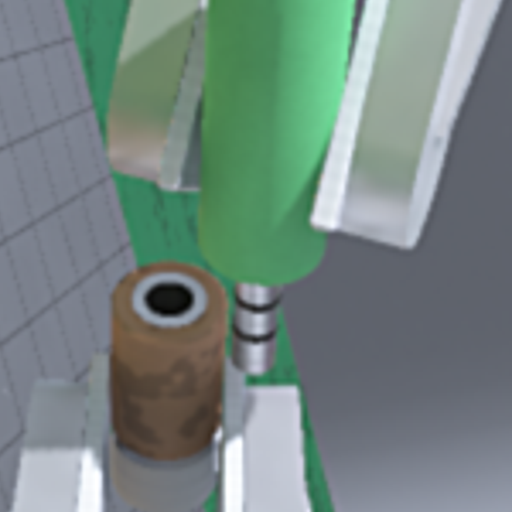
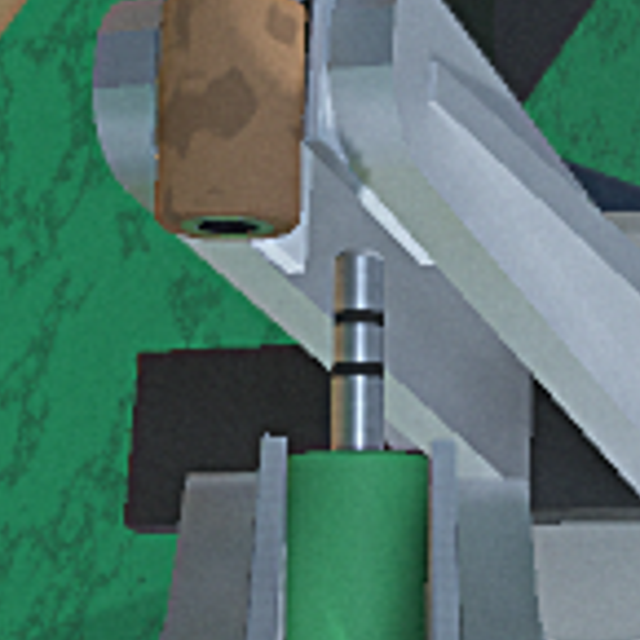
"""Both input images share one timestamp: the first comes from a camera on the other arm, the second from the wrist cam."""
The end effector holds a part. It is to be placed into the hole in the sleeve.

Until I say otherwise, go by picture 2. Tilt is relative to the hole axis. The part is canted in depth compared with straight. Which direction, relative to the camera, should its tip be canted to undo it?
Away from the camera

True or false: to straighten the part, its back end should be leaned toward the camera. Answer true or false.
true

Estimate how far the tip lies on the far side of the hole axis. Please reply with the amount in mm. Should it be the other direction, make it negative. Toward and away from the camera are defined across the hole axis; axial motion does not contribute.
4.2

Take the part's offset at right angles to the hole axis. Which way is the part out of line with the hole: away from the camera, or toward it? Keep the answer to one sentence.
It is out of line away from the camera.

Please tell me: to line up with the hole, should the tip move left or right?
left
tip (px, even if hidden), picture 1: (252, 361)
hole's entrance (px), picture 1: (169, 299)
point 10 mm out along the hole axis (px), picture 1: (171, 210)
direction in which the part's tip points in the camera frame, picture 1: [-0.06, 0.71, 0.70]
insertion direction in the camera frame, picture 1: [-0.06, 0.73, 0.68]
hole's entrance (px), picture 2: (227, 226)
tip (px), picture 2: (359, 252)
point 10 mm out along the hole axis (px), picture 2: (222, 376)
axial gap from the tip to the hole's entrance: 0.6 mm
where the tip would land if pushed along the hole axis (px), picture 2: (359, 243)
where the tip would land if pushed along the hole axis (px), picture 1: (252, 366)

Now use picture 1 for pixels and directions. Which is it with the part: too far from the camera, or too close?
Too close to the camera, 6.9 mm.

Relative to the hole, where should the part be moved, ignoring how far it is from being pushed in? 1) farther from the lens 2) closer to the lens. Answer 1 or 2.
1
